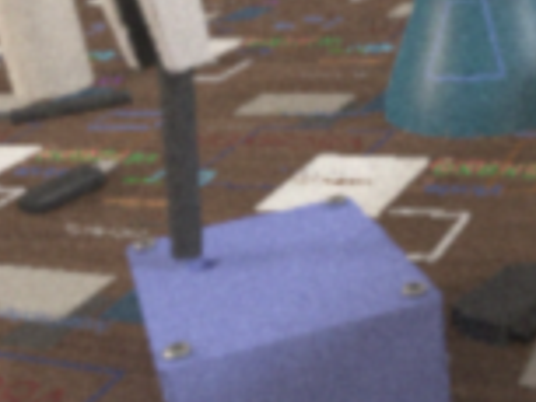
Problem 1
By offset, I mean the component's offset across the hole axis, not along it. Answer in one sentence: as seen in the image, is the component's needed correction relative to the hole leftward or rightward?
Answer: Its needed correction is rightward.
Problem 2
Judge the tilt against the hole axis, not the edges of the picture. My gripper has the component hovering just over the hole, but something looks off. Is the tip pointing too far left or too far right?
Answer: Too far left.
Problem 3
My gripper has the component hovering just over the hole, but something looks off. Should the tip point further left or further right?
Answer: Further right.
